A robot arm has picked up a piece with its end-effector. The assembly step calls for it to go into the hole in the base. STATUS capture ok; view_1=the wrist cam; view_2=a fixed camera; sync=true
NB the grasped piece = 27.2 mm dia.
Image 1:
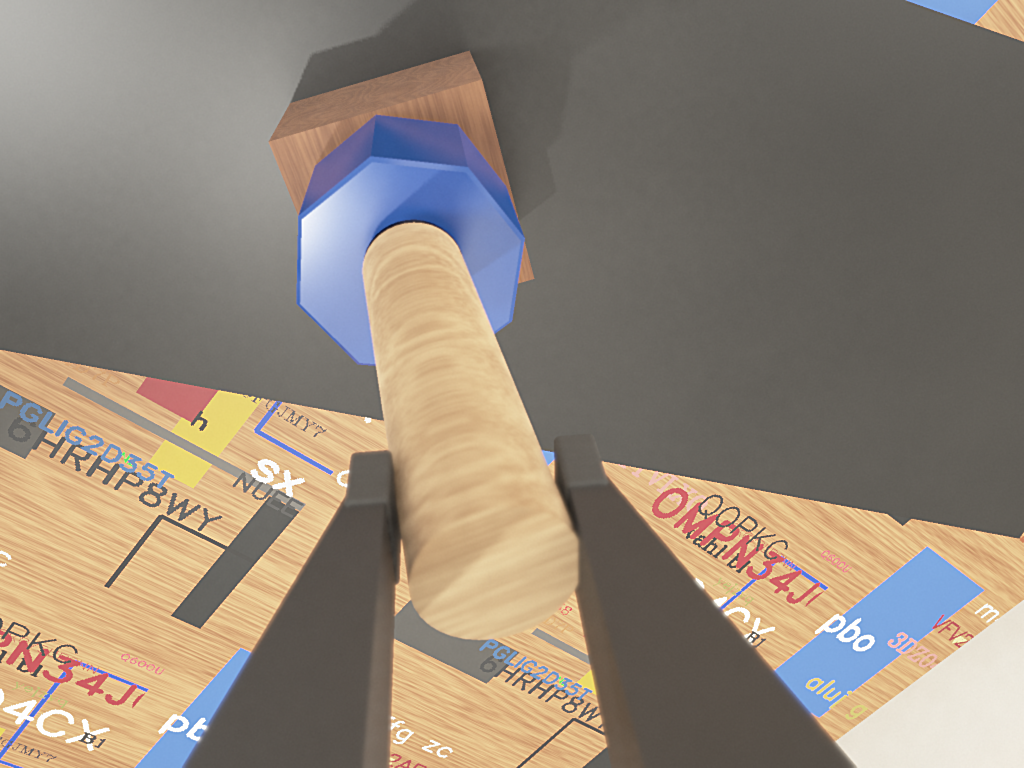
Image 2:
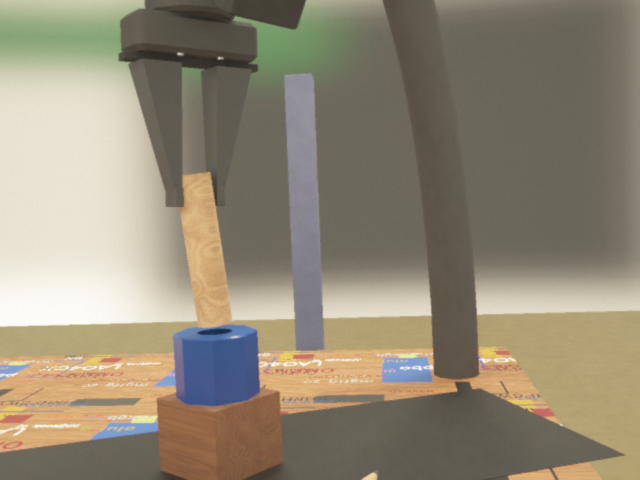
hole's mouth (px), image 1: [413, 267]
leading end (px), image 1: [413, 270]
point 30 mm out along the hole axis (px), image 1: [415, 313]
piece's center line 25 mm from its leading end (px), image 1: [424, 311]
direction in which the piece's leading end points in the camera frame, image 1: [-0.21, -0.51, 0.84]
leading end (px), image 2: [215, 323]
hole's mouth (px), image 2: [214, 331]
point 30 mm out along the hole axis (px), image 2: [212, 293]
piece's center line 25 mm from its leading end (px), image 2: [210, 292]
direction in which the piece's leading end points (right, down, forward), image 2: [0.14, 0.99, 0.09]
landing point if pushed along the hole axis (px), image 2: [215, 332]
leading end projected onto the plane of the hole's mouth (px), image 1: [413, 261]

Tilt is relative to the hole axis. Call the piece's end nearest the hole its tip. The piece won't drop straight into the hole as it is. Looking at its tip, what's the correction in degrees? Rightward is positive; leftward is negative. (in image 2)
-6°

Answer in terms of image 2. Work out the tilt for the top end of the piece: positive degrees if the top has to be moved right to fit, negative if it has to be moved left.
+6°

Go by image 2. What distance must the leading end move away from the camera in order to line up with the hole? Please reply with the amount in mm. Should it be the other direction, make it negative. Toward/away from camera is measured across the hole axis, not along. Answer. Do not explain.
+1.6

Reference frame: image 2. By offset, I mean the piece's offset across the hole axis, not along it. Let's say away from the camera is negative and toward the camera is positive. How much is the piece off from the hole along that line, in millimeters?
+1.6 mm

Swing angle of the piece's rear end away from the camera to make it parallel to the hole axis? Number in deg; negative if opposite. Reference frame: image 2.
+1
